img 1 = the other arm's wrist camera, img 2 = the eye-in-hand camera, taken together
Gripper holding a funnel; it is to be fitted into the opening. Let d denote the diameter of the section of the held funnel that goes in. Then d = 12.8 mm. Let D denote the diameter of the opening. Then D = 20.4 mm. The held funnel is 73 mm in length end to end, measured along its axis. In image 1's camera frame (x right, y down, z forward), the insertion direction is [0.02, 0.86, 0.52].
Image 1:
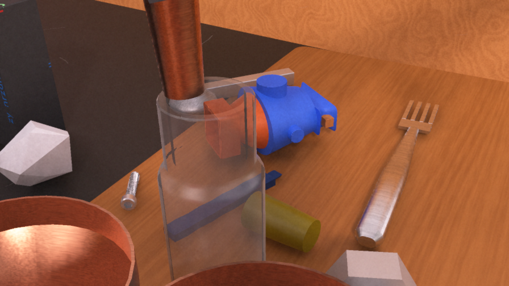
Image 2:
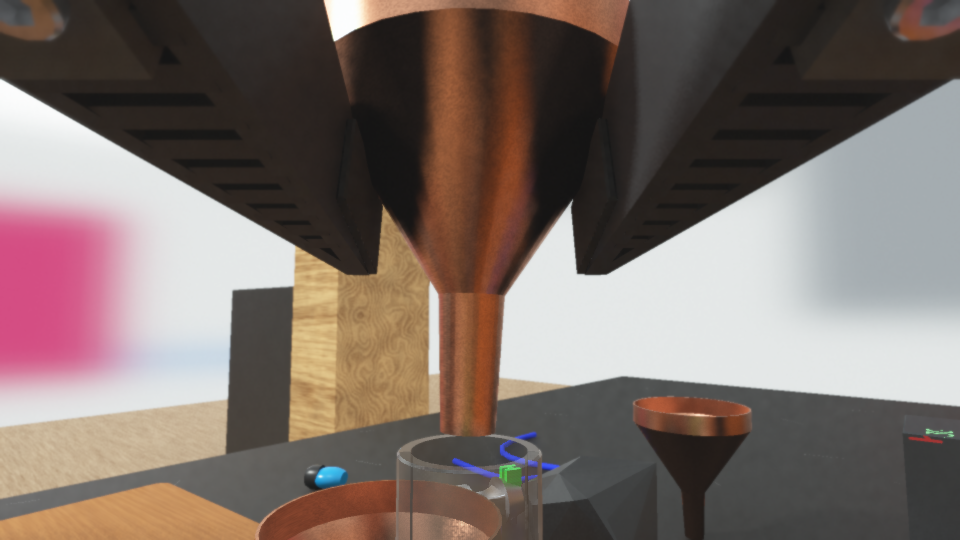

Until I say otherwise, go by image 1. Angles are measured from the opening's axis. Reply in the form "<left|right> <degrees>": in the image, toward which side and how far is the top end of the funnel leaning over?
left 3

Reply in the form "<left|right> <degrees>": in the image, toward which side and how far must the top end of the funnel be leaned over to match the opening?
right 3

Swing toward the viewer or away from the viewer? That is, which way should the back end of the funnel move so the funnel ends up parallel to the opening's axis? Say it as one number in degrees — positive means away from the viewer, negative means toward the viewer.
-2

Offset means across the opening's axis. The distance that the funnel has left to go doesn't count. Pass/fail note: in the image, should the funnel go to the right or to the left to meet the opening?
To the right

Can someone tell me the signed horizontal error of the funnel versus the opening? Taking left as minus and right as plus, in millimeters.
-5 mm

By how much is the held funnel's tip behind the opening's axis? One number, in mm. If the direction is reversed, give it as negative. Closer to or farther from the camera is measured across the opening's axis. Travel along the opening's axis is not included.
0
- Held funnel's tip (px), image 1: (184, 91)
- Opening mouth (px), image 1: (206, 96)
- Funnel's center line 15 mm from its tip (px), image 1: (176, 33)
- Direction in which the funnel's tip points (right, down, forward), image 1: [0.06, 0.87, 0.50]
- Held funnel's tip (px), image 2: (467, 431)
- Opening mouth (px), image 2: (469, 449)
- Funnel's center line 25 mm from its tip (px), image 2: (471, 296)
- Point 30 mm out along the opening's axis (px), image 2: (469, 278)
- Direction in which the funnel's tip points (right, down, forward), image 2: [-0.03, 0.99, -0.13]
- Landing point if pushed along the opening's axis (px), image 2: (467, 441)
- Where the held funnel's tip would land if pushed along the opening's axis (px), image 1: (185, 98)
